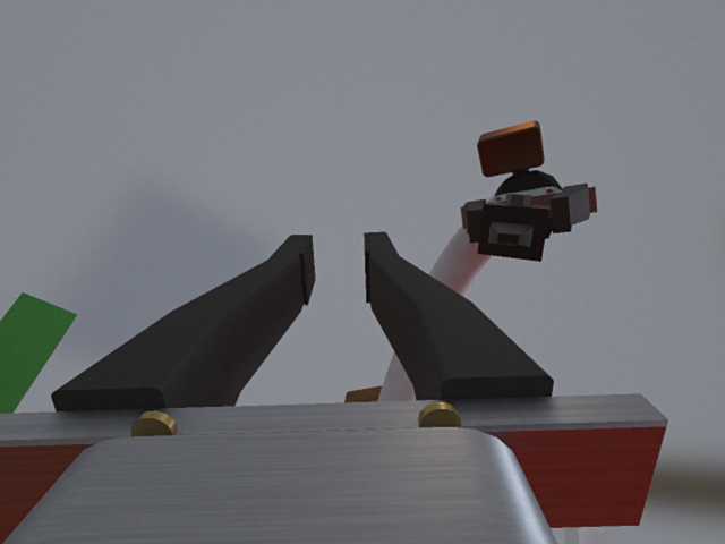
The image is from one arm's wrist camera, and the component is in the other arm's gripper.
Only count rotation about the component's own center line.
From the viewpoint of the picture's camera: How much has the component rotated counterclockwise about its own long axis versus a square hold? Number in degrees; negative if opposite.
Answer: -13.3
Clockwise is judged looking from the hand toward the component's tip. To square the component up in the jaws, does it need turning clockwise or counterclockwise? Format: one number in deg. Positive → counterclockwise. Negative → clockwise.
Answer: -13.3
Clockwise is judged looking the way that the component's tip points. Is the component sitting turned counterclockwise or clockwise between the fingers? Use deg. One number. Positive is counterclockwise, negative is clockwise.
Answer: 13.3
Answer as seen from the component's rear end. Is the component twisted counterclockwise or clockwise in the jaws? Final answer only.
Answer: Counterclockwise
